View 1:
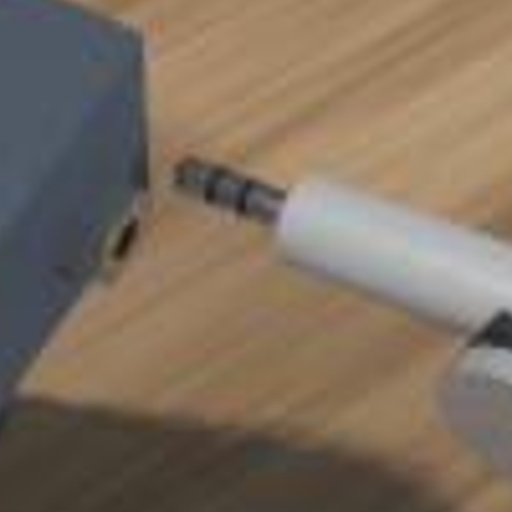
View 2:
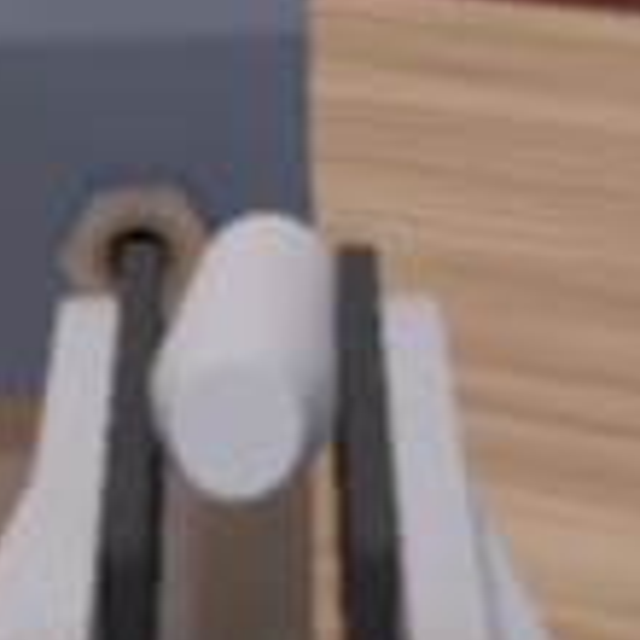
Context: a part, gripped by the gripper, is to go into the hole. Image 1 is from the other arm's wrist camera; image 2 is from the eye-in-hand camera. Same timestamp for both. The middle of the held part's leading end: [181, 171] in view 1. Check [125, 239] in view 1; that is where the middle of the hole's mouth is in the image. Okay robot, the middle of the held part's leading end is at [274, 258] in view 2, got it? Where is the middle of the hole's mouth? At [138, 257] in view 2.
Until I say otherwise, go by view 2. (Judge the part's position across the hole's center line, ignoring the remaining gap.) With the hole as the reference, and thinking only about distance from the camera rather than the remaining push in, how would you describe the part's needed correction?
Closer to the camera
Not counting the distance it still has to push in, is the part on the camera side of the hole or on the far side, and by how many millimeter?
On the far side, 1.1 mm.
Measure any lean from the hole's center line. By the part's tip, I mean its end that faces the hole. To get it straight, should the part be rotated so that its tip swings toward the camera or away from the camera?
Toward the camera
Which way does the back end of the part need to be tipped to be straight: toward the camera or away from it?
The back end needs to be tipped away from the camera.
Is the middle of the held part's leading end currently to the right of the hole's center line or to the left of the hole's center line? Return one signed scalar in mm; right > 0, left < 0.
8.7
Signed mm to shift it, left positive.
8.7 mm
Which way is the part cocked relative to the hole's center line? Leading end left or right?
right
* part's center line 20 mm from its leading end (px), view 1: [362, 242]
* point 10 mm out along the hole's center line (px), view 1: [224, 287]
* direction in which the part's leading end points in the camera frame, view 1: [-0.77, -0.33, 0.54]
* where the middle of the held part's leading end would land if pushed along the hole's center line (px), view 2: [274, 255]
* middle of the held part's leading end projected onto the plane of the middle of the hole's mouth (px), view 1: [176, 169]
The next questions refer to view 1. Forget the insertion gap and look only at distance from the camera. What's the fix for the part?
Move it toward the camera.
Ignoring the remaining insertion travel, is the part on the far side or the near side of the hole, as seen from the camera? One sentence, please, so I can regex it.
It is on the far side.
